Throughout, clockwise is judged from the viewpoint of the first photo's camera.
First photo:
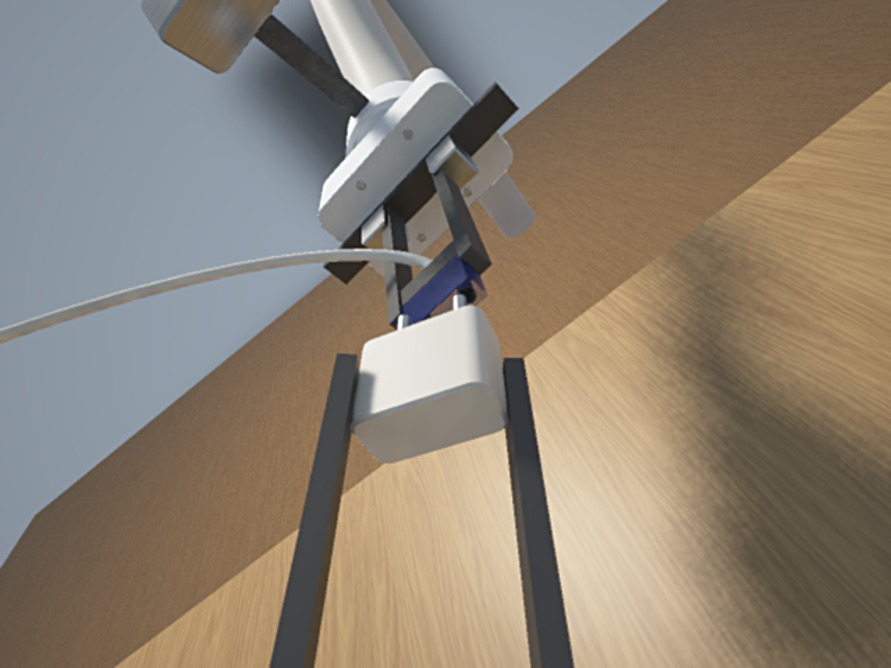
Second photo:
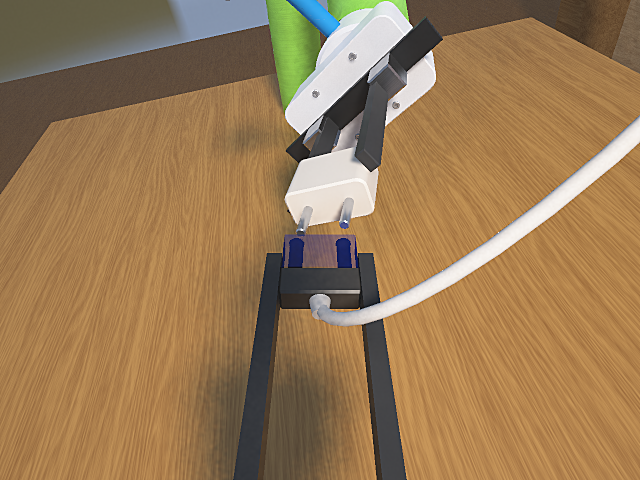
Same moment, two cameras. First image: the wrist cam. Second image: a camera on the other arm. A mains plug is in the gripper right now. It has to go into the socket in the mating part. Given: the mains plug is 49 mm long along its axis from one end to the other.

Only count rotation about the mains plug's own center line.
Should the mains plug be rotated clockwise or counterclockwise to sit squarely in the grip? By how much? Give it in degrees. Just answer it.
Clockwise, 26°
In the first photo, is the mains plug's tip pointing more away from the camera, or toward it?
Away
